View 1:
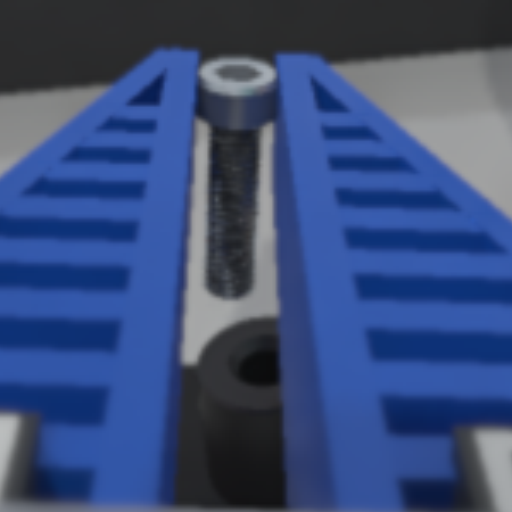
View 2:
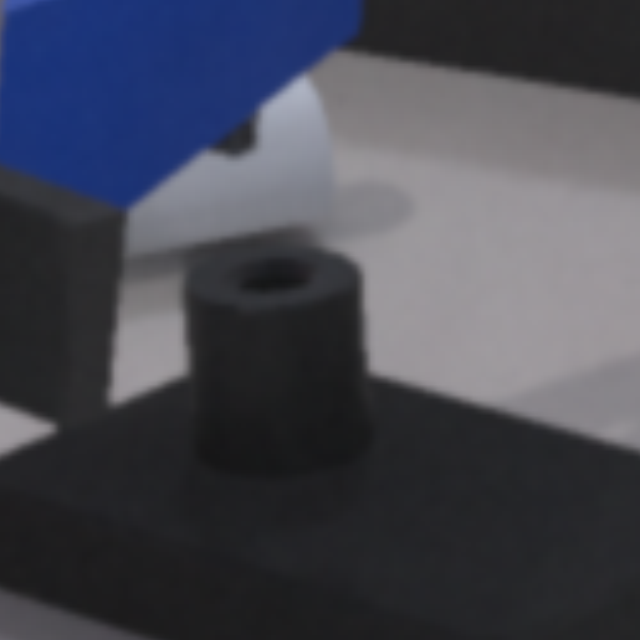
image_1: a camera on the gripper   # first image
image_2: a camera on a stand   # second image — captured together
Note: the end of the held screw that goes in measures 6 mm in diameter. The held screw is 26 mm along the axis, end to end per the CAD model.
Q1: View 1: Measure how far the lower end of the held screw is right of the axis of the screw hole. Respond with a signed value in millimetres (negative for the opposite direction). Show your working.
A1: Bottom at x=228, y=286, screw hole at x=264, y=360
Gap along the axis ≈ 12.0 mm
Pushed straight in, it lands at x=236, y=369
Its miss has a component of 28.6 px left
Scale that way ≈ 8.5 px/mm
Offset = 28.6 / 8.5 = 3.4 mm
=> -3.4
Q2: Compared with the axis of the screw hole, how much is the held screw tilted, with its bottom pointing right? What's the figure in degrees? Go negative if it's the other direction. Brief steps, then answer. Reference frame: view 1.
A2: Bottom at x=228, y=286
20 mm back along its center line: x=235, y=124
If it were straight, that would be at x=214, y=135
The difference has a component of 22.2 px right
At about 9.33 px/mm, that's 22.2 / 9.33 = 2.4 mm
Its rear end leans asin(2.4 / 20) = 7° that way, so its bottom points left
=> -7
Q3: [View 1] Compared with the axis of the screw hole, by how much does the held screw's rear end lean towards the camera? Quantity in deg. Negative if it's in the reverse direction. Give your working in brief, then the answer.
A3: Bottom at x=228, y=286
20 mm back along its center line: x=235, y=124
If it were straight, that would be at x=214, y=135
The difference has a component of 11.3 px farther from the camera
At about 4.9 px/mm, that's 11.3 / 4.9 = 2.3 mm
Its rear end leans asin(2.3 / 20) = 7° that way, so its bottom points closer to the camera
=> -7
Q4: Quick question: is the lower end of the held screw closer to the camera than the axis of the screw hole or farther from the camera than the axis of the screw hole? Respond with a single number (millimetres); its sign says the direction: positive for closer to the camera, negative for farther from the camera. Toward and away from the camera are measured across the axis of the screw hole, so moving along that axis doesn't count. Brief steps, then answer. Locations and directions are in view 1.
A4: View 1: bottom at x=228, y=286, screw hole at x=264, y=360
View 2: bottom at x=225, y=146, screw hole at x=271, y=275
Let g be the gap along the axis, d the offset away from view 1's camera, and s the offset to the right in view 1
s ≈ -3.4 mm
In view 1 it looks 8.2 mm out along the axis: 0.74 g + 0.67 d + 0.01 s = 8.2
In view 2 it looks -3.3 mm across the axis (right is positive): 0.61 d + 0.79 s = -3.3
Solving: g = 12.0 mm, d = -1.0 mm
=> +1.0
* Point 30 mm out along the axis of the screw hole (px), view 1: x=246, y=143
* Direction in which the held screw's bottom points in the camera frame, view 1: [-0.04, 0.95, 0.29]
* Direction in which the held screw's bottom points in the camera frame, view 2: [-0.10, 0.95, 0.28]
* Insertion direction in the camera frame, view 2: [0.06, 0.95, 0.31]
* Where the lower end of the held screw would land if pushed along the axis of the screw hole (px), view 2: x=234, y=273
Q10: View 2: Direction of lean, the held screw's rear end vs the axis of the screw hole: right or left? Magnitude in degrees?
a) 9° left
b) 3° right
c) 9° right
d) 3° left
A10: c
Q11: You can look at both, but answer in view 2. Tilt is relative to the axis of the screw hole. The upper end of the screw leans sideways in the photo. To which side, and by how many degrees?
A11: Right, 9°
